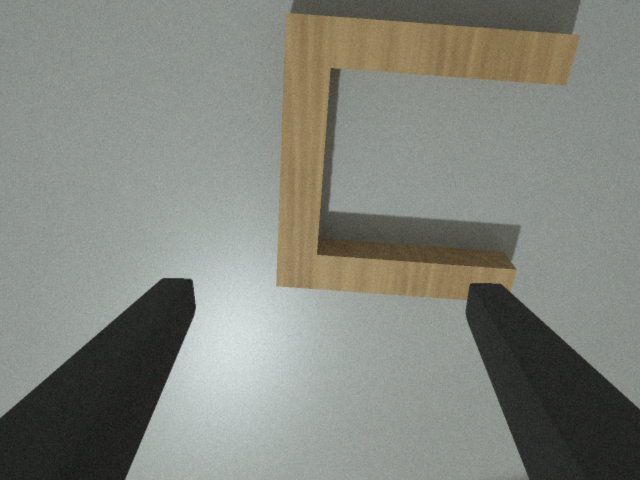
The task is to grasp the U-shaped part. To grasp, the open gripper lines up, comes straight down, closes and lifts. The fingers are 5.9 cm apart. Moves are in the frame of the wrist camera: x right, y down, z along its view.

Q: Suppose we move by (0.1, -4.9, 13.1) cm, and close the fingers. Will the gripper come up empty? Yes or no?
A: No

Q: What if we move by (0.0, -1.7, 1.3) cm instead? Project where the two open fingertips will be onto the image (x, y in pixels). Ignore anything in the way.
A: (208, 220) and (450, 223)

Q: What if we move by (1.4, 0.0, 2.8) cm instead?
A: (271, 283) and (487, 286)
